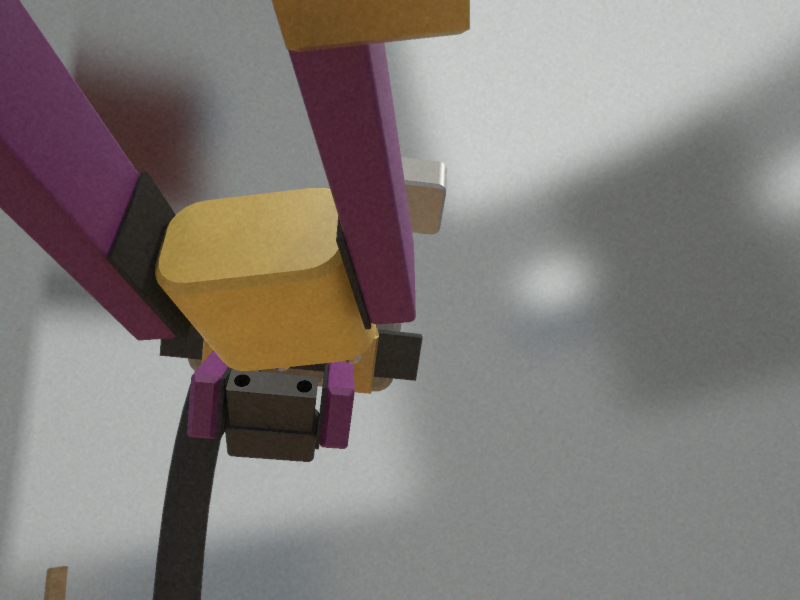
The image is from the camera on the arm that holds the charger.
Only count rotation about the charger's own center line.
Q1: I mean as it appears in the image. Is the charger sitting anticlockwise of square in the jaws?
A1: Yes
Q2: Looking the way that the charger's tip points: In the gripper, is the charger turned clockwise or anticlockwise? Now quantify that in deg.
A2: Anticlockwise, 3 degrees
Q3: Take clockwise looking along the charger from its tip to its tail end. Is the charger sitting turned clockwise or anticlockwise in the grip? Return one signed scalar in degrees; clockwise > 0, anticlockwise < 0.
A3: 3
